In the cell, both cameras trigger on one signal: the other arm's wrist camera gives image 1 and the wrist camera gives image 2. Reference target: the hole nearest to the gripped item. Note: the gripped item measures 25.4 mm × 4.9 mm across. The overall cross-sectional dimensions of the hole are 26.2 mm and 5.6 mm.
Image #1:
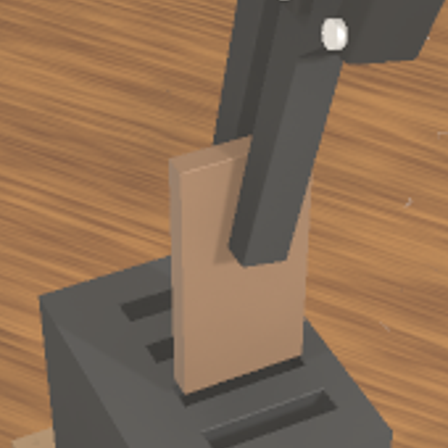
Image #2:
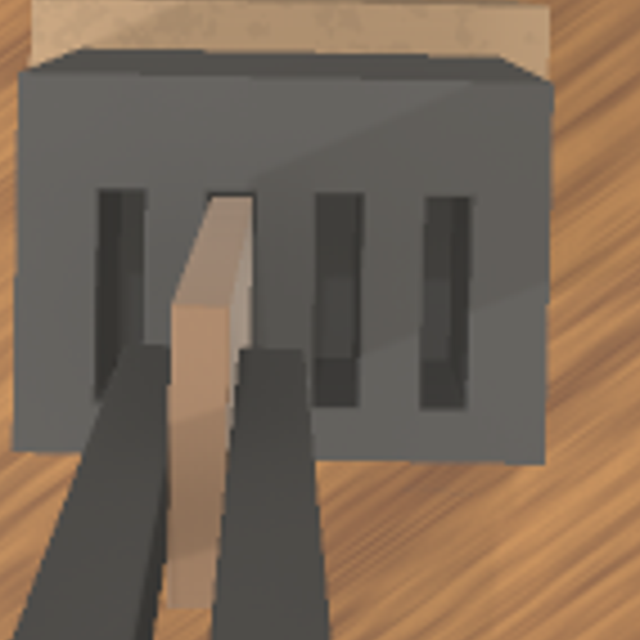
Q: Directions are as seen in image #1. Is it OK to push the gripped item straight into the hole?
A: Yes. It's lined up and straight, so slide it straight in.
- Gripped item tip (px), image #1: [238, 367]
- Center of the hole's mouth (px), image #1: [239, 375]
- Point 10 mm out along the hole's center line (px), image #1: [240, 338]
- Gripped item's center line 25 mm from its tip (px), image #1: [240, 270]
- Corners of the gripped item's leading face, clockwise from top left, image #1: [174, 379], [290, 339], [301, 355], [184, 395]
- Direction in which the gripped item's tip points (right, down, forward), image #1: [-0.02, 0.70, 0.72]
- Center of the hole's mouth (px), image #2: [228, 298]
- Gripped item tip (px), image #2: [230, 301]
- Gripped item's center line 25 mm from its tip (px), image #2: [218, 361]
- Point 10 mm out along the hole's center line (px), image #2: [224, 319]
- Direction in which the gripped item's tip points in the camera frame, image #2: [0.01, -0.02, 1.00]
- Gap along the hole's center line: 2.1 mm
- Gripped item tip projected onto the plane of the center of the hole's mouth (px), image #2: [231, 297]
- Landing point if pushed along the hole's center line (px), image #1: [238, 374]
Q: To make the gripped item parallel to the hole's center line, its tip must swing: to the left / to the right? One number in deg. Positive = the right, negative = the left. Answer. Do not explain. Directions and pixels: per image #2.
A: 0
